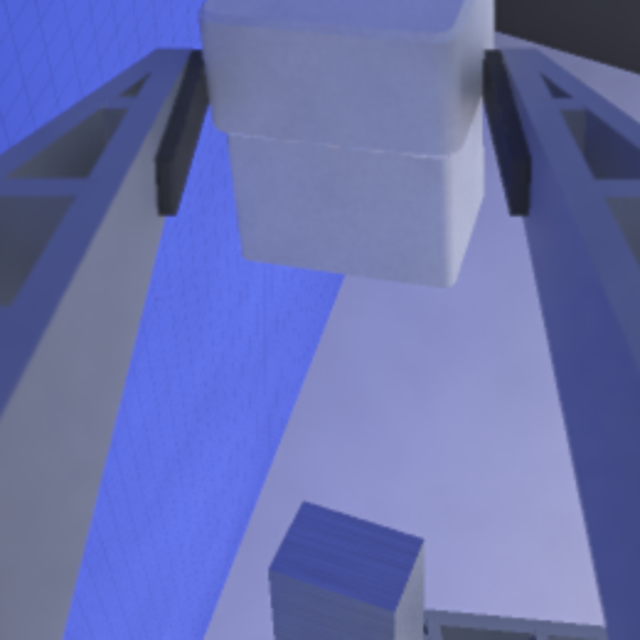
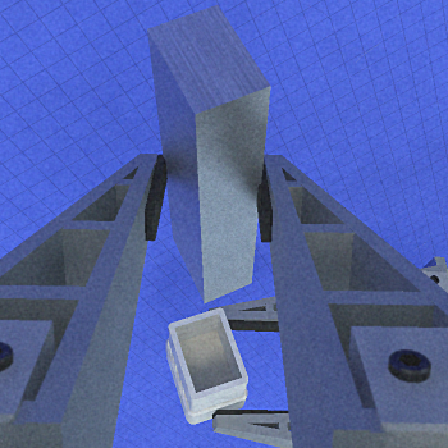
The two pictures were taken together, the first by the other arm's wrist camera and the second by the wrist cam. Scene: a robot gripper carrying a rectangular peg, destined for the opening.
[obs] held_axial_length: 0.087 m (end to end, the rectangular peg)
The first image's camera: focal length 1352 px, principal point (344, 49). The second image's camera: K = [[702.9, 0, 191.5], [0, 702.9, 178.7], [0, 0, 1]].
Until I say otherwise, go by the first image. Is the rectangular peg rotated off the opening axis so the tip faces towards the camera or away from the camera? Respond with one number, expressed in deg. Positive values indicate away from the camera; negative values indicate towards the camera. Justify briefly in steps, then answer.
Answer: Tip at (347, 554)
20 mm back along its center line: (349, 626)
If it were straight, that would be at (354, 631)
The difference has a component of 4.8 px away from the camera
At about 5.09 px/mm, that's 4.8 / 5.09 = 0.9 mm
Its rear end leans asin(0.9 / 20) = 3° that way, so its tip points towards the camera
=> -3
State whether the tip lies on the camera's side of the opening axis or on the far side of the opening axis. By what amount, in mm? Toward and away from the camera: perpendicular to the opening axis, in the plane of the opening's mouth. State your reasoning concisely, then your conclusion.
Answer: The first image: tip at (347, 554), opening at (365, 223)
The second image: tip at (211, 260), opening at (207, 352)
Let g be the gap along the axis, d the offset away from the first image's camera, and s the offset to the right in the first image
s ≈ -6.7 mm
In the first image it looks 53.8 mm out along the axis: 0.79 g - 0.62 d - 0.01 s = 53.8
In the second image it looks -1.9 mm across the axis (right is positive): -0.99 d + 0.11 s = -1.9
Solving: g = 68.9 mm, d = 1.2 mm
=> far side, 1.2 mm
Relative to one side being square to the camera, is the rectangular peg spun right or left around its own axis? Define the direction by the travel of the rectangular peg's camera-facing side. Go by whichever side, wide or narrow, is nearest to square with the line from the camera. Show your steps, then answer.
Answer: Across its tip, its midline runs from (285, 534) to (410, 574)
Square to the camera, that would run from (280, 556) to (413, 551)
So it's rolled about 23° left
=> left
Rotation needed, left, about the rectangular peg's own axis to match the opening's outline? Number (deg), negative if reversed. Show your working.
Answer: Across its tip, its midline runs from (285, 534) to (410, 574)
Matched to the opening, that would run from (283, 539) to (412, 569)
So it's rolled about 6° left
=> -6
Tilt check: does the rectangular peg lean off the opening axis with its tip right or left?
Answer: right
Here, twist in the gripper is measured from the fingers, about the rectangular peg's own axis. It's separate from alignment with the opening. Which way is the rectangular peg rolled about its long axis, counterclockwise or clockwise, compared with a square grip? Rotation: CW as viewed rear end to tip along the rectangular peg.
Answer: counterclockwise
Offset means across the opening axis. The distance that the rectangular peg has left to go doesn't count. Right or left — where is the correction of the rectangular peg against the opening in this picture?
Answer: Right
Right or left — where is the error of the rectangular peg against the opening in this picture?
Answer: Left
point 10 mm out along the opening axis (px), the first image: (369, 278)
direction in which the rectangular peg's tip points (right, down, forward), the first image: [-0.02, -0.83, -0.55]
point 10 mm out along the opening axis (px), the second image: (208, 344)
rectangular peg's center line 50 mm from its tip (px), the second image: (209, 165)
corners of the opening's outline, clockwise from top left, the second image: (174, 327), (219, 313), (242, 377), (195, 393)
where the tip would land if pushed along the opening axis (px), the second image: (204, 334)
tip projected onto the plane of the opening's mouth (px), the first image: (316, 221)
